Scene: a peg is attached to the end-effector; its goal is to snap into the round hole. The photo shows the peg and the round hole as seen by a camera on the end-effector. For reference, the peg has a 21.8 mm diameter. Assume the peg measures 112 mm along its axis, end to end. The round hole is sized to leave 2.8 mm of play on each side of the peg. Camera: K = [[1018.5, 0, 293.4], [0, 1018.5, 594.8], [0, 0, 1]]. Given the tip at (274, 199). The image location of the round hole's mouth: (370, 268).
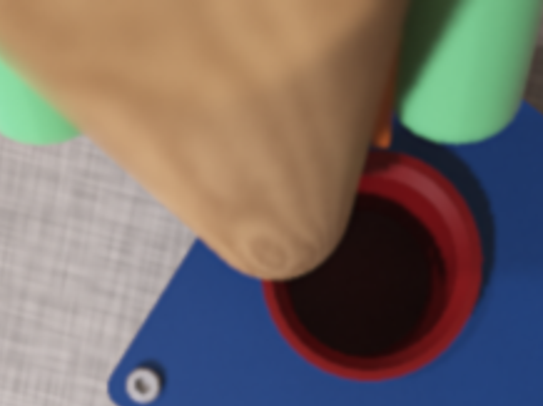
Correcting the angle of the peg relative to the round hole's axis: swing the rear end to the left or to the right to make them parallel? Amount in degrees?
0 deg
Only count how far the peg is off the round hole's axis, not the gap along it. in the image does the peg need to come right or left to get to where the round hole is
right
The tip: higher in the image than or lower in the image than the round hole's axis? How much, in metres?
0.0086 m higher
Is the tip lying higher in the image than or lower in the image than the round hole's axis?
Higher
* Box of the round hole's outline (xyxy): [283, 174, 458, 358]
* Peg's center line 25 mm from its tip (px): (265, 170)
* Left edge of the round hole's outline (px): (283, 268)
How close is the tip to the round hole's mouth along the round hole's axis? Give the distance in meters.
Can't tell exactly from nearly end-on: probably 0.0050 to 0.0230 m. A look from the side would settle it.
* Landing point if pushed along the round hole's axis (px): (277, 210)
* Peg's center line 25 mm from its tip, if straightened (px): (265, 170)
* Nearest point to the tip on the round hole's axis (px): (375, 262)
